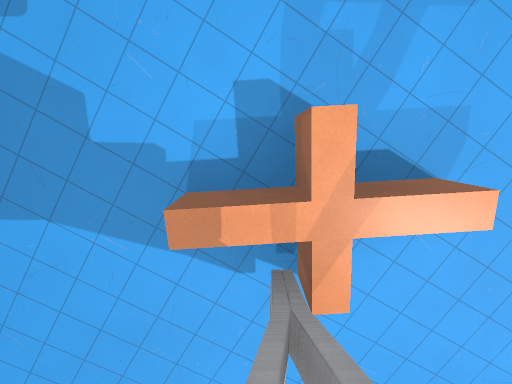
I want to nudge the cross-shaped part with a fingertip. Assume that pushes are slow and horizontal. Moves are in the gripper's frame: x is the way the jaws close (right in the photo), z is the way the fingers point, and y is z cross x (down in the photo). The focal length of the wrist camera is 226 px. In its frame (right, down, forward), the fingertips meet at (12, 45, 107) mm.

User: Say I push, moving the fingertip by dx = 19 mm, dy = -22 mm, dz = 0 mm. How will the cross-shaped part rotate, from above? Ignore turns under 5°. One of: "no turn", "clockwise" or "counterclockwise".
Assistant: counterclockwise

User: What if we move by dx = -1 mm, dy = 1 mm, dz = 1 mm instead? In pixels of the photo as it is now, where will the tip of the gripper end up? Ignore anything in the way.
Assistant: (278, 290)

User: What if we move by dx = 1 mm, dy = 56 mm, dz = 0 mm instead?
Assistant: (279, 382)

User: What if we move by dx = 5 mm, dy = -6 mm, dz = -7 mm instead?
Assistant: (294, 284)

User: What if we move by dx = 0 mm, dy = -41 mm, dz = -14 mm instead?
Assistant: (290, 215)
